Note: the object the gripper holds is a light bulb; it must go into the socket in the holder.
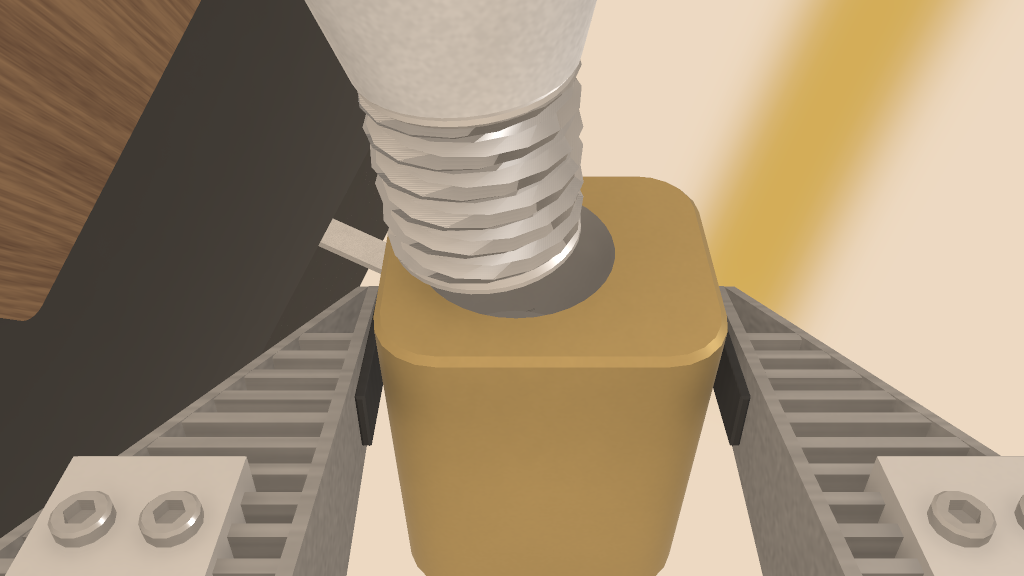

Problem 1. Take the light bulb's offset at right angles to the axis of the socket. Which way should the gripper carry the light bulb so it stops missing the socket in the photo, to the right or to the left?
It should carry it to the right.

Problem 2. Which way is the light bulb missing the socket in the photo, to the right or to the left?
It's missing it to the left.

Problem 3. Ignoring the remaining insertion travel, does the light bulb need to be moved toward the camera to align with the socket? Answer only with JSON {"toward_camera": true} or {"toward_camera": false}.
{"toward_camera": false}

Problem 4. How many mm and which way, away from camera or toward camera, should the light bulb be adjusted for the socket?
1.6 mm away from the camera.

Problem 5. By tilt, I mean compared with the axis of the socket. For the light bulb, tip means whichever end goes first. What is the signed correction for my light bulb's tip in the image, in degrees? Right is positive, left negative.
-4°
